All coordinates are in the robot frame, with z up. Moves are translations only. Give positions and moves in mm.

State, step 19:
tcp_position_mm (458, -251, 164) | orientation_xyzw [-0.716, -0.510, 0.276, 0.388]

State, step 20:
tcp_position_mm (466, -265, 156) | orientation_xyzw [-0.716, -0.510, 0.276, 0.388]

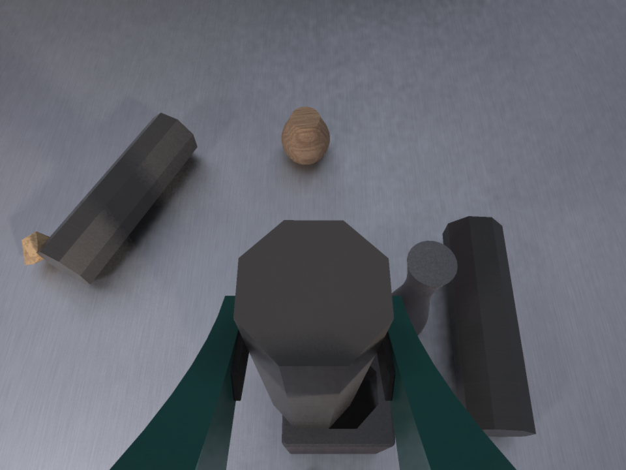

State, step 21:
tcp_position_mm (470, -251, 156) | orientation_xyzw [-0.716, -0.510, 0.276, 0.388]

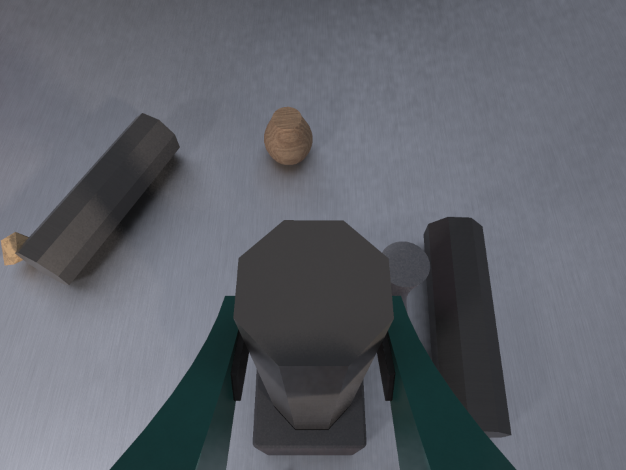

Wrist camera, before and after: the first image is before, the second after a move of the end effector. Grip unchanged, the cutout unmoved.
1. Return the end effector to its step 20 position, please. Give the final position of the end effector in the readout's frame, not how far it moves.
(466, -265, 156)

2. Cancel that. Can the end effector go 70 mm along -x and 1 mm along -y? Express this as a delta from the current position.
(-70, -1, 0)
